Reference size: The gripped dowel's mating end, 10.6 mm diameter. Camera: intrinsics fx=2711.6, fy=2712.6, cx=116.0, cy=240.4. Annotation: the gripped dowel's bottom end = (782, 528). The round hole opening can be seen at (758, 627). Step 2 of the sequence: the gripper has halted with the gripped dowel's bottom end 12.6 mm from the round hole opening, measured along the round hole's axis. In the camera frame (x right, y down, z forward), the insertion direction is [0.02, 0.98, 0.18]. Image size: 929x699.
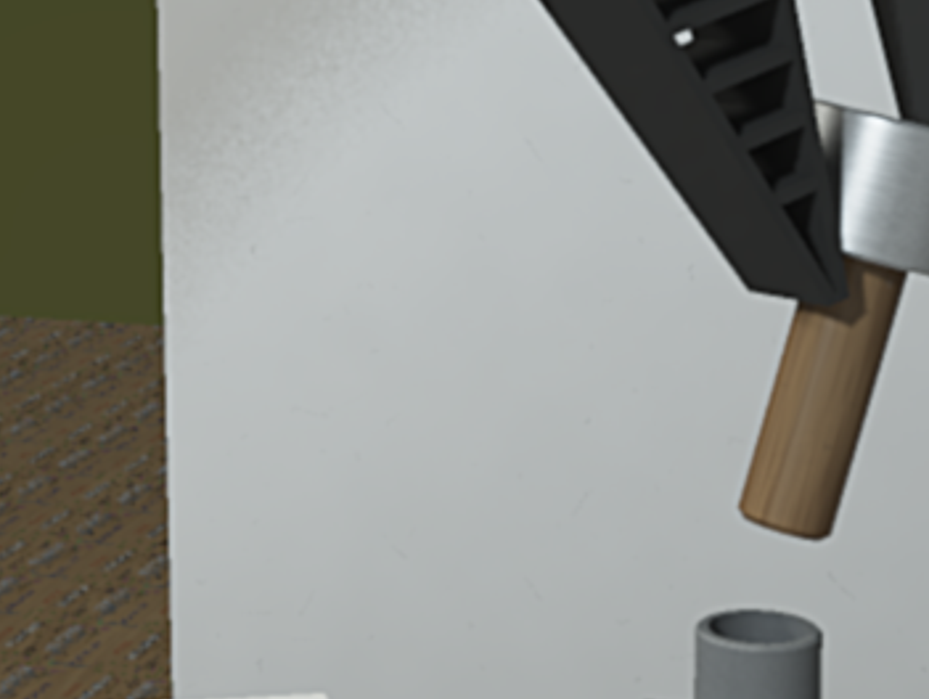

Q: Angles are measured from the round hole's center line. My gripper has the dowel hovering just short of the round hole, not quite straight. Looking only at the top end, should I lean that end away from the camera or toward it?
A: Toward the camera.
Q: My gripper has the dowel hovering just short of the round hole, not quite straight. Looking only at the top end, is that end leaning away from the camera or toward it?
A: Away from the camera.
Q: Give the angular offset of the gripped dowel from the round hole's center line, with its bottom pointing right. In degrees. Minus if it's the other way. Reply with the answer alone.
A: -14.5
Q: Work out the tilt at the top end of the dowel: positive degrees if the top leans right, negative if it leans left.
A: +14.5°
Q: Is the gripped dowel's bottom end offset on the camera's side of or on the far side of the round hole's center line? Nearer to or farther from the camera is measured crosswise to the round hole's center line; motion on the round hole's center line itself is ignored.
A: Camera's side
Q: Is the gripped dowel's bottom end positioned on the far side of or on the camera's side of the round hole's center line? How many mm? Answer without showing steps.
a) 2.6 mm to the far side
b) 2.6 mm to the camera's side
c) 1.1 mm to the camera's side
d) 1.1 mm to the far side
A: b
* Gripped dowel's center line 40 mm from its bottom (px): (883, 182)
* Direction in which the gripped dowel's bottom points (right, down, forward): [-0.25, 0.96, 0.10]
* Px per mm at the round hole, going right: 9.1
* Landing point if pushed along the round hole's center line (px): (779, 636)
